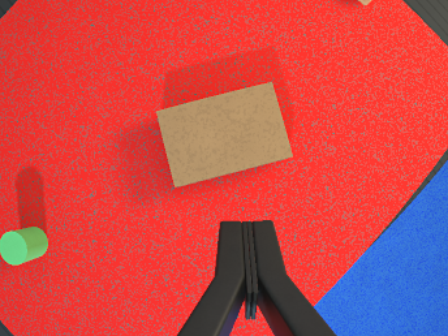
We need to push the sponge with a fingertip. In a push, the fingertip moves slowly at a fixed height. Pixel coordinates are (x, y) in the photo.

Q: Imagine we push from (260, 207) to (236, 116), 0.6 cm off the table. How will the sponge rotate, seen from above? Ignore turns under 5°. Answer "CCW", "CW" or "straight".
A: CCW
